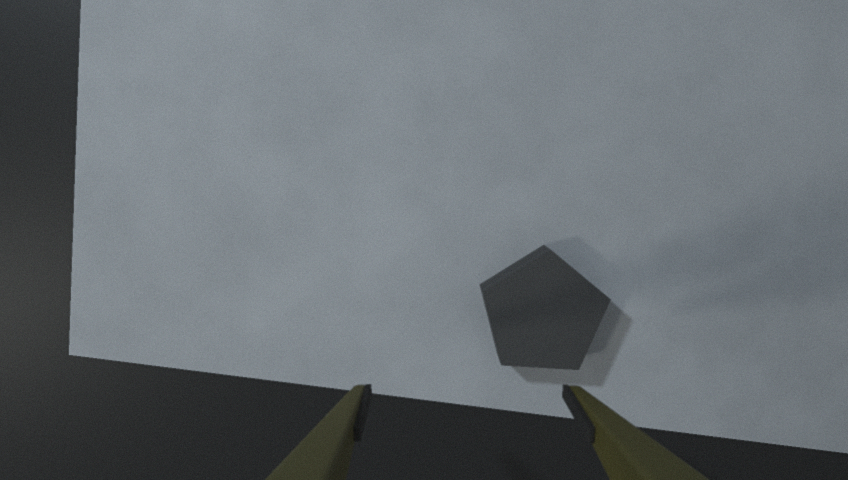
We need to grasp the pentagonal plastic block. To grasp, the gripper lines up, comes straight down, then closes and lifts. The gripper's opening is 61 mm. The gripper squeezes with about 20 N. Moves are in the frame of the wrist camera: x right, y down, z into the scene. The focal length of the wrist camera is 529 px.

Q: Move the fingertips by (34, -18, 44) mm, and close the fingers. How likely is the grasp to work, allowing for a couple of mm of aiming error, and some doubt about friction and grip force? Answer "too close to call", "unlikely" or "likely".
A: likely

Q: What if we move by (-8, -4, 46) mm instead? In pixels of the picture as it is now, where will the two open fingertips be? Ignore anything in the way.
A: (362, 348) and (512, 349)

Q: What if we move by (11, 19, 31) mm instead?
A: (409, 416) and (570, 417)

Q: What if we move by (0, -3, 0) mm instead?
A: (371, 382) and (561, 382)

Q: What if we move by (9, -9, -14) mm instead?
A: (397, 373) and (605, 373)

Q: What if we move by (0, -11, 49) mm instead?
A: (383, 331) and (530, 331)

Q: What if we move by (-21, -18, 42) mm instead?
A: (329, 316) and (481, 316)
